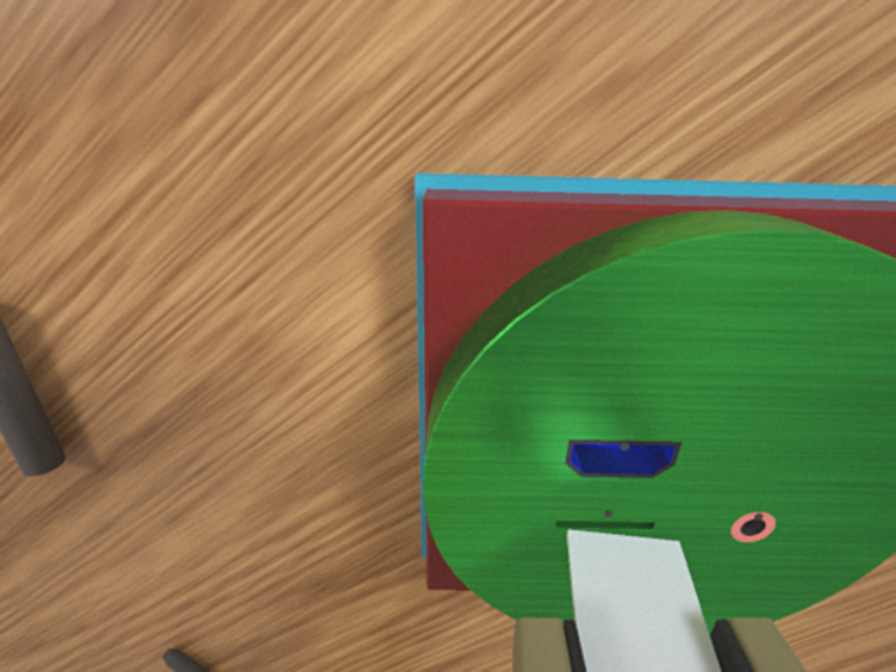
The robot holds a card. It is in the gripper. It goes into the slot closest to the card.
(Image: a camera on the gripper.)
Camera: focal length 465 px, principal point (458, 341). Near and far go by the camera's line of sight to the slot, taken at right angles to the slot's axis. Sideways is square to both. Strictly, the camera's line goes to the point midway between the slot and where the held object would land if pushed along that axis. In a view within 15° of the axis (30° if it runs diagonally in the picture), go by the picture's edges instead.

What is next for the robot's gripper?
Swing the card's tail end 7.7° right, pivoting on its leading end. Move the card 2.7 mm left and 5.0 mm to the far side. Then guide it straight in.
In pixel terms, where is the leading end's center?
(622, 537)
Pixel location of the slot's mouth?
(605, 524)
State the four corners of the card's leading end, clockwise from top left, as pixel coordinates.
(568, 529), (678, 540), (676, 546), (567, 535)
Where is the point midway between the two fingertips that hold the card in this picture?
(639, 636)
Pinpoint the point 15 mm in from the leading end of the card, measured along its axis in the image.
(635, 603)
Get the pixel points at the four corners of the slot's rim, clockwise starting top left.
(556, 520), (655, 522), (653, 529), (555, 527)
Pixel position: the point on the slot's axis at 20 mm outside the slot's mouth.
(631, 603)
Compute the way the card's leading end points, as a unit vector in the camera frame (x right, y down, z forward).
[0.13, -0.50, 0.86]
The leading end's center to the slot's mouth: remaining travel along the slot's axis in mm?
8.4 mm
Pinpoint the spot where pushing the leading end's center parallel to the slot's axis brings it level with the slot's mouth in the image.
(611, 508)
